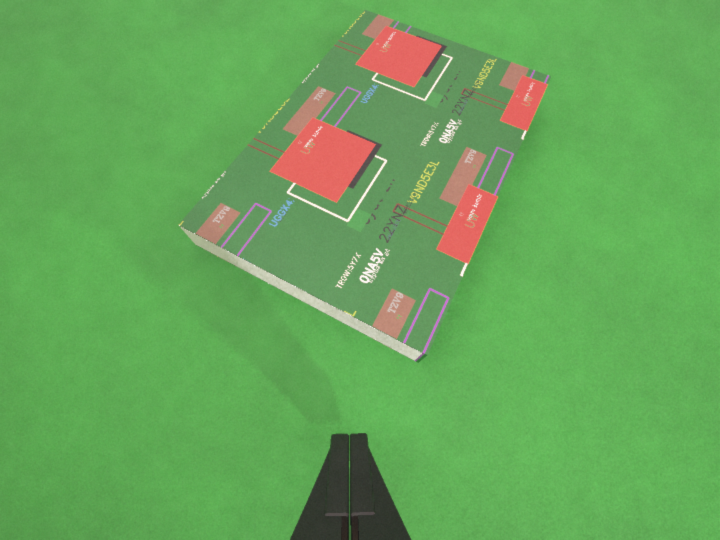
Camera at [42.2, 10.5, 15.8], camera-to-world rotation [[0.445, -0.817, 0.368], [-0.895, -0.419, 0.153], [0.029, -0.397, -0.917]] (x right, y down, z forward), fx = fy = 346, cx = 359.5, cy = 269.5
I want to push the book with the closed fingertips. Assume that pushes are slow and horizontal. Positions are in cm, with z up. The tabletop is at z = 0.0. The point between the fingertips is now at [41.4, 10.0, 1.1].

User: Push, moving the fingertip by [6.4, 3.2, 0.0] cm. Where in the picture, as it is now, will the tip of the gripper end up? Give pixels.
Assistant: [350, 272]

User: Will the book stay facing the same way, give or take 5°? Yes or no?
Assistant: Yes
